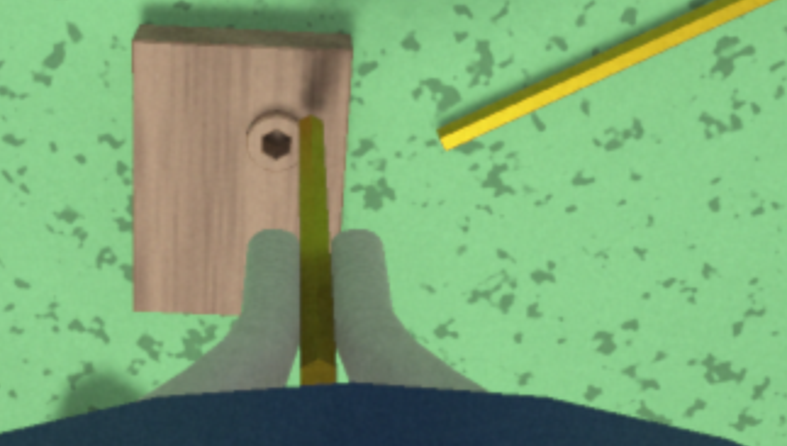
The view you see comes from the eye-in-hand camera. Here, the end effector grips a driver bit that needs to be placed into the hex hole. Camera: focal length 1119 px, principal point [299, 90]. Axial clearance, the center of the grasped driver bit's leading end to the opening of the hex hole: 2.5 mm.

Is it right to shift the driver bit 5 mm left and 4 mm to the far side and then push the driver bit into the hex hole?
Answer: Not yet. Swing the driver bit's back end 3 degrees to the near side, pivoting on its leading end. Turn it 3 degrees clockwise, as seen from its back end. Then make that move, and guide it straight in.
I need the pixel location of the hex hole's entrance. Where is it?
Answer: [276, 144]
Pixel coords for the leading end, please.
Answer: [310, 126]
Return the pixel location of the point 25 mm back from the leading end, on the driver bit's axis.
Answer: [313, 205]
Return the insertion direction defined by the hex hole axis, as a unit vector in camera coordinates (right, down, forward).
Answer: [0.00, -0.34, 0.94]
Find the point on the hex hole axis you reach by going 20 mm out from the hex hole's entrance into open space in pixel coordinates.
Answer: [273, 199]
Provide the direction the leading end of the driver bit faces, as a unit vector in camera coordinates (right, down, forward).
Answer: [0.00, -0.39, 0.92]
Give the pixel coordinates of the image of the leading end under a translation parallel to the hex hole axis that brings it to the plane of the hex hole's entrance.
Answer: [310, 120]
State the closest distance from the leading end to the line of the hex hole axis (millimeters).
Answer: 7
